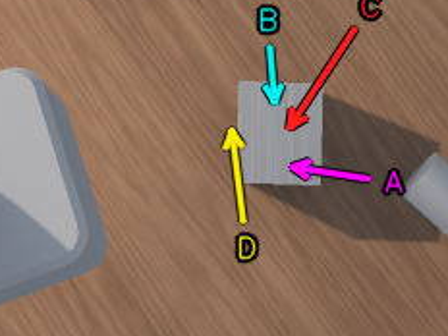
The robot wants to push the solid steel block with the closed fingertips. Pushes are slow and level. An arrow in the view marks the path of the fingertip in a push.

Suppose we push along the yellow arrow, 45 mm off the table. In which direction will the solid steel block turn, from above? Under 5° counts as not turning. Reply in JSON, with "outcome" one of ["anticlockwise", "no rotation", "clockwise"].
{"outcome": "clockwise"}
